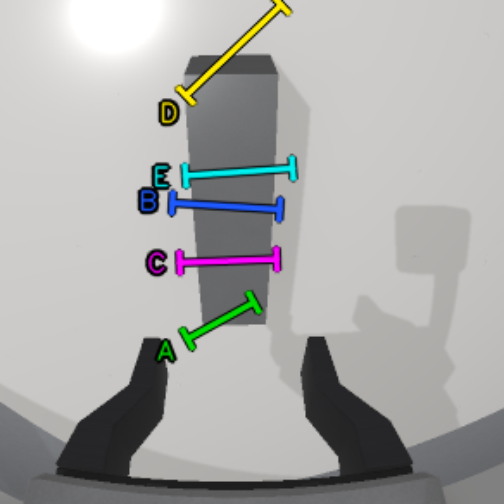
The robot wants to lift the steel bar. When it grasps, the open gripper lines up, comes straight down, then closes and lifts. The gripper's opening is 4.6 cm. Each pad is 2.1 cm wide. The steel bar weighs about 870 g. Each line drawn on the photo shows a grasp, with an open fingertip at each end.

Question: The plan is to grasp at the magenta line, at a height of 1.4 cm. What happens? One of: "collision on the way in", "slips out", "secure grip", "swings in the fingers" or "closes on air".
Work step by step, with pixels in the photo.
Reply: Open fingertips: (179, 262) and (276, 259)
Way in: clear.
The fingers overlap it by 1.6 cm from their tips.
Width at the pads: 3.1 cm
Once gripped, the pads press on it head-on.
Weight: about 870 g
Center of mass: (233, 204), 3.2 cm horizontally from the middle of where it's gripped
That's more twist than the pads can resist.
Answer: swings in the fingers
